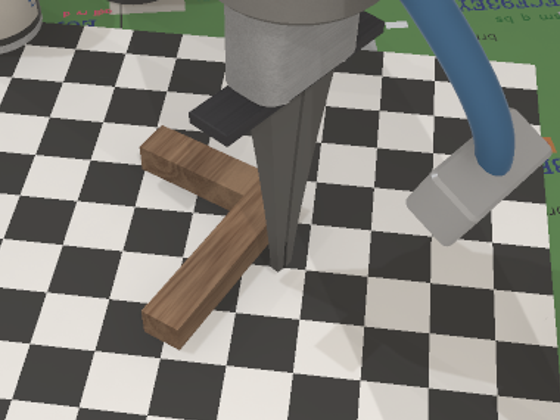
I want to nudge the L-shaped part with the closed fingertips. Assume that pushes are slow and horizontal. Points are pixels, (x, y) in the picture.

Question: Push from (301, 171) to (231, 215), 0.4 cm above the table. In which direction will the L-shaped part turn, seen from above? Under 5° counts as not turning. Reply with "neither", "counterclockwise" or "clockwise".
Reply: neither
